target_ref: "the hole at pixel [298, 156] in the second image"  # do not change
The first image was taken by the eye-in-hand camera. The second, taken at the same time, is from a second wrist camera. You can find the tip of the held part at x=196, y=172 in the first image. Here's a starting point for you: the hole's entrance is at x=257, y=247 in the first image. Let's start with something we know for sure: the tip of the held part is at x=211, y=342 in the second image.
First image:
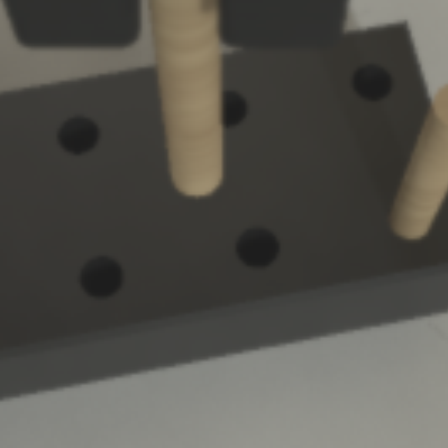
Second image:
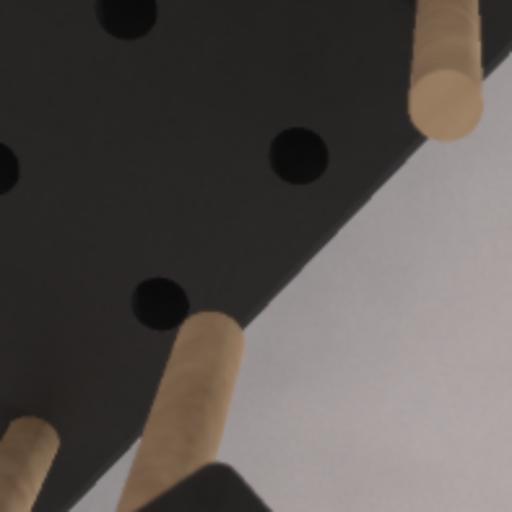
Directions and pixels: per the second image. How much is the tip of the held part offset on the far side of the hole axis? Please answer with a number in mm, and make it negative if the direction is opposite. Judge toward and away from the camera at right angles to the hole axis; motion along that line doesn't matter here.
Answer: +8.0
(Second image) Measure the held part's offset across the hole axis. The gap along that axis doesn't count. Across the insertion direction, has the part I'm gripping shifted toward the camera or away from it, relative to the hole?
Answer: It has shifted away from the camera.
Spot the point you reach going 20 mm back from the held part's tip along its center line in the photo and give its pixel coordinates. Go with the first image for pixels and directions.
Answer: x=191, y=99
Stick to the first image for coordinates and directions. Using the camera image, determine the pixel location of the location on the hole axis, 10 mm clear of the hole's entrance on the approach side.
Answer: x=259, y=225
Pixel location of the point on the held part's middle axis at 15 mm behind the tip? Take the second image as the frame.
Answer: x=188, y=416
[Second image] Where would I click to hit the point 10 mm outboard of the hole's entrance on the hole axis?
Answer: x=290, y=186
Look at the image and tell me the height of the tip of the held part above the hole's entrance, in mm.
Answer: 34.8
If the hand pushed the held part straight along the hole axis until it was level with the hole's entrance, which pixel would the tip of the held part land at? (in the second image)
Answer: x=251, y=212
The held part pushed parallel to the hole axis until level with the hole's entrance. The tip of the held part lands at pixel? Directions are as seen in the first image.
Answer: x=203, y=260
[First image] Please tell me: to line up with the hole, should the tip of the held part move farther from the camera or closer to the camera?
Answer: farther
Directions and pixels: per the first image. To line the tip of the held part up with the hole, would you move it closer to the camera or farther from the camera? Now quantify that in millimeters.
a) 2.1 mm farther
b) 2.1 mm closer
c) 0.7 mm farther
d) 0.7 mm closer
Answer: a
